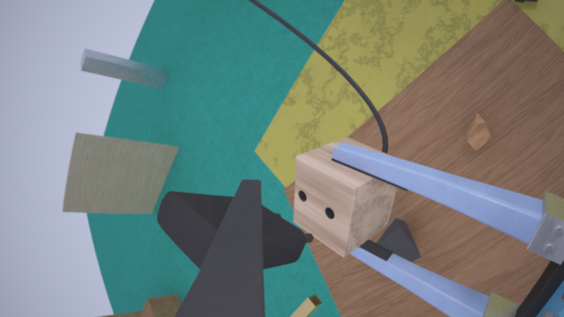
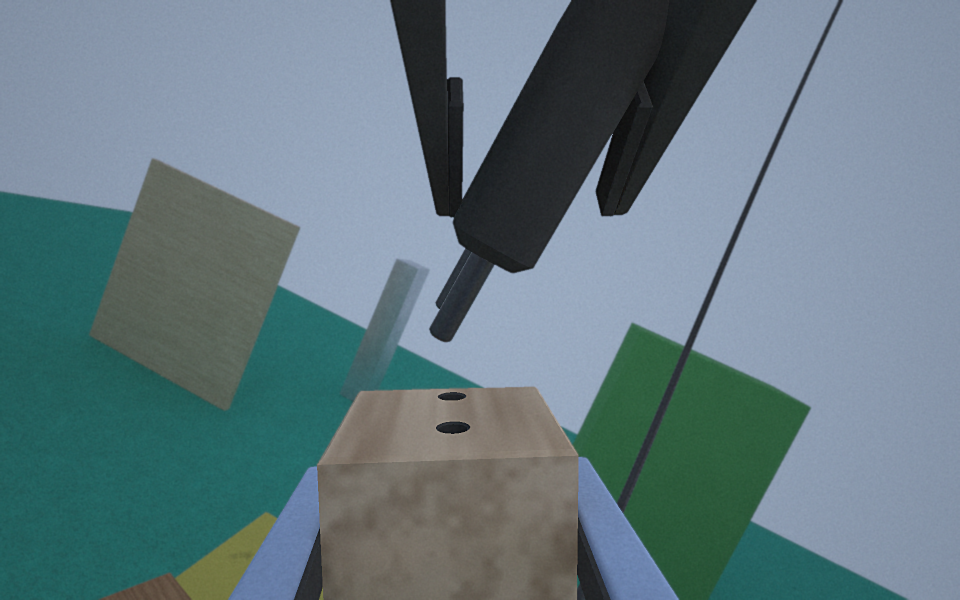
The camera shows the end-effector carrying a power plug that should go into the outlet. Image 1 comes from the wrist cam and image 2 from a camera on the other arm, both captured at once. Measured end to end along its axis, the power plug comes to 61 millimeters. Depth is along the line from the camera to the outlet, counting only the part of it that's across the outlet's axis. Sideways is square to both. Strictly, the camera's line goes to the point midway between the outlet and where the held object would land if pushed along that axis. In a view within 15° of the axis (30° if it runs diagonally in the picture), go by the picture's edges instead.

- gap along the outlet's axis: 18.7 mm
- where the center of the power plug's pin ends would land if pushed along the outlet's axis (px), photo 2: (443, 418)
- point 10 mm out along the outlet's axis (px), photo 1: (300, 212)
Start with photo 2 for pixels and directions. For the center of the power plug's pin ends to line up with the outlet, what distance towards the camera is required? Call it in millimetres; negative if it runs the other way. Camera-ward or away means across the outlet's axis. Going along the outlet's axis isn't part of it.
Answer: -4.8
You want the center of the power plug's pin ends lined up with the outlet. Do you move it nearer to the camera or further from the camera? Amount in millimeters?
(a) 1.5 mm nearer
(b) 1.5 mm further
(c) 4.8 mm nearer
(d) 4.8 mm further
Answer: d
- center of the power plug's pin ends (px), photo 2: (441, 322)
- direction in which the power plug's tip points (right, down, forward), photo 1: [0.58, 0.15, 0.80]
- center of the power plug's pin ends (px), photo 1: (293, 227)
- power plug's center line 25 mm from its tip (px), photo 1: (258, 229)
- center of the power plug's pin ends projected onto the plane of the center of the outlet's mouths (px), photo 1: (322, 211)
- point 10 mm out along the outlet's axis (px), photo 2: (451, 361)
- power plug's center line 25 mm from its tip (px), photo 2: (507, 203)
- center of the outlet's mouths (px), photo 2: (452, 410)
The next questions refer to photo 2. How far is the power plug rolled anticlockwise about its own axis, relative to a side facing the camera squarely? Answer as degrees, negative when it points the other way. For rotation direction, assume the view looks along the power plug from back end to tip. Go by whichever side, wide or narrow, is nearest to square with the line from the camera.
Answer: 5.3
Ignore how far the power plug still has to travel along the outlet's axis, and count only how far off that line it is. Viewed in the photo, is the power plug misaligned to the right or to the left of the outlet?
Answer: Left
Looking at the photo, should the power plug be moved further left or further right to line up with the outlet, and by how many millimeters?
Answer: Further right, 1.9 mm
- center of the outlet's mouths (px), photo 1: (315, 204)
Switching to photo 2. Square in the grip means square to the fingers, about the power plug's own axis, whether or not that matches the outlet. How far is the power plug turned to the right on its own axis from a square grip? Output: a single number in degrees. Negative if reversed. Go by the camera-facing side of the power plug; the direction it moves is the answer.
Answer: -1.9
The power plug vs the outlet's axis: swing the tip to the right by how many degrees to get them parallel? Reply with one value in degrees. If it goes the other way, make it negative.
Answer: 29.2
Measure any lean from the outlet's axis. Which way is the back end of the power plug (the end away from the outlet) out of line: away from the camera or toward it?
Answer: Toward it
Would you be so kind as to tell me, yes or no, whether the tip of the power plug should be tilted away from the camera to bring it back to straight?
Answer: No
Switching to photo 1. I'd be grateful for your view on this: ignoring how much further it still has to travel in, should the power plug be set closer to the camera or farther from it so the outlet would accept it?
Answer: farther
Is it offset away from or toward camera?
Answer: Toward
